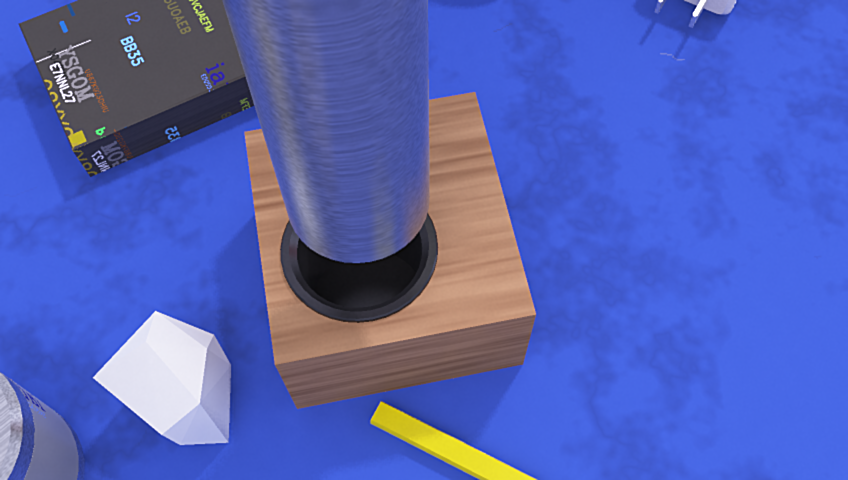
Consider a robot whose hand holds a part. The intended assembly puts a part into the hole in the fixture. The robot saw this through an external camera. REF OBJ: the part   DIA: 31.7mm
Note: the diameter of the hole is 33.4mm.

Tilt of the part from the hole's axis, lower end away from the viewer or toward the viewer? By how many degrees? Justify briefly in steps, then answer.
Lower end at (358, 198)
50 mm back along its center line: (336, 56)
If it were straight, that would be at (335, 57)
The difference has a component of 0.7 px away from the viewer
At about 4.66 px/mm, that's 0.7 / 4.66 = 0.2 mm
Its upper end leans asin(0.2 / 50) = 0° that way
Final answer: 0°
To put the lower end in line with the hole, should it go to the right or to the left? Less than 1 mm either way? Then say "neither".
left
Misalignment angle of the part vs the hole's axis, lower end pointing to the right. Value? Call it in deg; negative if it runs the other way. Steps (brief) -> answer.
Lower end at (358, 198)
50 mm back along its center line: (336, 56)
If it were straight, that would be at (335, 57)
The difference has a component of 1.6 px to the right
At about 5.82 px/mm, that's 1.6 / 5.82 = 0.3 mm
Its upper end leans asin(0.3 / 50) = 0° that way
Final answer: 0
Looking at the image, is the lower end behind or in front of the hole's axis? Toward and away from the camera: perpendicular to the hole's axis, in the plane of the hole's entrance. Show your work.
Lower end at (358, 198), hole at (359, 246)
Gap along the axis ≈ 39.2 mm
Pushed straight in, it lands at (370, 271)
Its miss has a component of 26.6 px toward the viewer
Scale that way ≈ 3.43 px/mm
Offset = 26.6 / 3.43 = 7.8 mm
Final answer: in front
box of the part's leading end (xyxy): [286, 138, 429, 262]
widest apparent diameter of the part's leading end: 143 px
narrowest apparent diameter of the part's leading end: 124 px
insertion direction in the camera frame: [0.01, 0.45, 0.90]
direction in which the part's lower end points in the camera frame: [0.01, 0.45, 0.89]
